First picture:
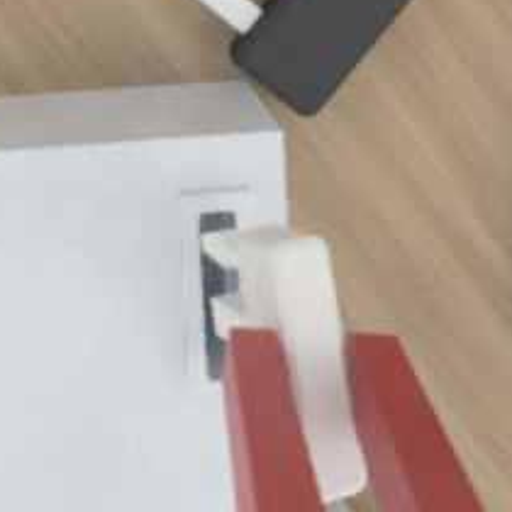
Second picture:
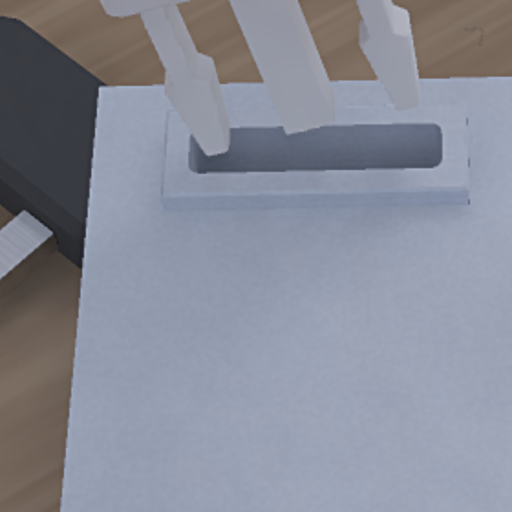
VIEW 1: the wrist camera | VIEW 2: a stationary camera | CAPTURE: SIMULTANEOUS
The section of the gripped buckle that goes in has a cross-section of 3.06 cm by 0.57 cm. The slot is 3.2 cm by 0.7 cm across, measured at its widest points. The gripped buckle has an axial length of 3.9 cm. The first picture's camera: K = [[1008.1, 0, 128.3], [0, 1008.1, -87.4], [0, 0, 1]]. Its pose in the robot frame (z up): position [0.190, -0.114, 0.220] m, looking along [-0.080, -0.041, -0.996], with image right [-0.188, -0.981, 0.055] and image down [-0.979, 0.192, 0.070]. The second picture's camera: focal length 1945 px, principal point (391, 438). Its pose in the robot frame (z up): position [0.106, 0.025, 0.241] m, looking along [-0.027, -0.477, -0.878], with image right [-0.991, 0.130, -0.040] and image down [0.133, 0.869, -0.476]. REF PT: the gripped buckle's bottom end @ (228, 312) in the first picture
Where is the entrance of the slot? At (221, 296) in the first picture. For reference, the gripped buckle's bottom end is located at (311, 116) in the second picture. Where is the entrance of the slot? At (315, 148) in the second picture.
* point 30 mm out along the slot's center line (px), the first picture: (250, 385)
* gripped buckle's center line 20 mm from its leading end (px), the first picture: (269, 337)
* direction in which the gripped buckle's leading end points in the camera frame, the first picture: [-0.23, 0.18, 0.96]
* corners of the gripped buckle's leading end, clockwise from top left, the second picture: (207, 126), (418, 76), (420, 106), (205, 156)
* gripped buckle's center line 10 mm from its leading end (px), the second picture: (286, 54)
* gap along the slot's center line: 6.0 mm
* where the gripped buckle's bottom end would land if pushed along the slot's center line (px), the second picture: (315, 146)
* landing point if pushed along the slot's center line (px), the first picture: (223, 296)
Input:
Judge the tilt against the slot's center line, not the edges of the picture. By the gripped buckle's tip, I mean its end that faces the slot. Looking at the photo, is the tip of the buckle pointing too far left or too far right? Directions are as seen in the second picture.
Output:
It's pointing too far right.
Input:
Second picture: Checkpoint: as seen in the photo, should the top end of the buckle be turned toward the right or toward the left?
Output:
right
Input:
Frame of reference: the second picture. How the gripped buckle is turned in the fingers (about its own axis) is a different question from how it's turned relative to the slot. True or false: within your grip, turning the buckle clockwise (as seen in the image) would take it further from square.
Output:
False
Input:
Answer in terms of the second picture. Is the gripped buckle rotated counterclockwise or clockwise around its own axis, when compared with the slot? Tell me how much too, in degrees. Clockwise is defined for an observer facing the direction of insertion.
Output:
3 degrees counterclockwise
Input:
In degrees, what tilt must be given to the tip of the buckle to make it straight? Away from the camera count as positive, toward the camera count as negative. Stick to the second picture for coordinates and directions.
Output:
+13°
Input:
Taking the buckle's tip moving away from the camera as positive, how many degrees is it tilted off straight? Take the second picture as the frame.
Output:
-13°
